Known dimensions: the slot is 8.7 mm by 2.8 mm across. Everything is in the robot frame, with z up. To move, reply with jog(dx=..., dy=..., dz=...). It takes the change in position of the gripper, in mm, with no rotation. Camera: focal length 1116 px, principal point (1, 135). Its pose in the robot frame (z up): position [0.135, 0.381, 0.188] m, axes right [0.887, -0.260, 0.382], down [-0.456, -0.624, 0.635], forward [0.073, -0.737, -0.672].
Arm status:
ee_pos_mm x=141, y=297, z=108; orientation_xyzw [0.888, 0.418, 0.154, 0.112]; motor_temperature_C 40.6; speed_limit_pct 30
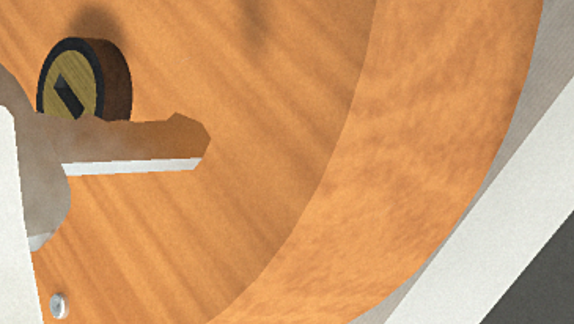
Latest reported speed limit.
30%
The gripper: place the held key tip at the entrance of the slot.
jog(dx=-7, dy=-18, dz=-32)
